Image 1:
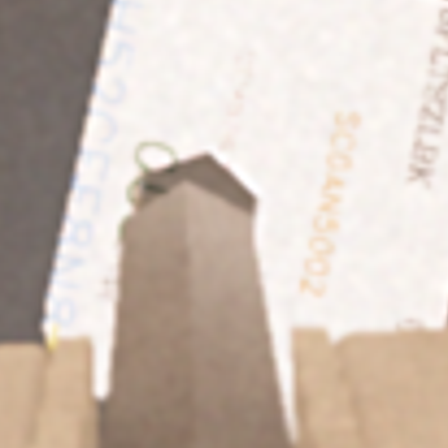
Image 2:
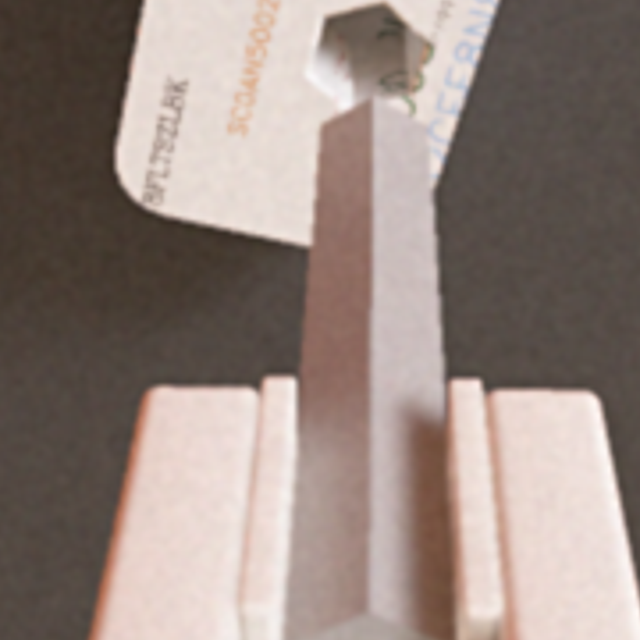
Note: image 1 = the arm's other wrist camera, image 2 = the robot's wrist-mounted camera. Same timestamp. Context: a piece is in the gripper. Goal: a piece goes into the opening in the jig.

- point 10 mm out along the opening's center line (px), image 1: [192, 233]
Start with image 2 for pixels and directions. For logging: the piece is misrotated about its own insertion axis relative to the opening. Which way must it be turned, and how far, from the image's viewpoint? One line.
clockwise 15 degrees
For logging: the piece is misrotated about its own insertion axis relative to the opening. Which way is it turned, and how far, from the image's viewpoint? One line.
counterclockwise 15 degrees
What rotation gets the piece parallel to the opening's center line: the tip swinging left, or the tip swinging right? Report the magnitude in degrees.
left, 1°
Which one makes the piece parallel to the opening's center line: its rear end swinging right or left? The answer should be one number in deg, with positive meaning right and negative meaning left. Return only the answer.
1
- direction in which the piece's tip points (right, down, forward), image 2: [-0.02, -0.57, 0.82]
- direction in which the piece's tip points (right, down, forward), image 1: [-0.01, 0.02, 1.00]
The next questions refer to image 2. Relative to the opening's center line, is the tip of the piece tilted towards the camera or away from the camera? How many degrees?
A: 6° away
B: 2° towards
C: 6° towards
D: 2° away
A
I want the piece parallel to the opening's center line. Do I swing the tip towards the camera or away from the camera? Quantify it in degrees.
towards, 6°
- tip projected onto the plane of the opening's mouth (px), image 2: [368, 56]
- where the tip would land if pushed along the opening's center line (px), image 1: [193, 223]
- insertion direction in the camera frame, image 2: [-0.05, -0.66, 0.75]
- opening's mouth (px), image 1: [195, 220]
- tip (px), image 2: [373, 154]
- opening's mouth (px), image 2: [367, 58]
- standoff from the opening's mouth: 22.8 mm
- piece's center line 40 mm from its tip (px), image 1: [194, 398]
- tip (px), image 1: [188, 255]
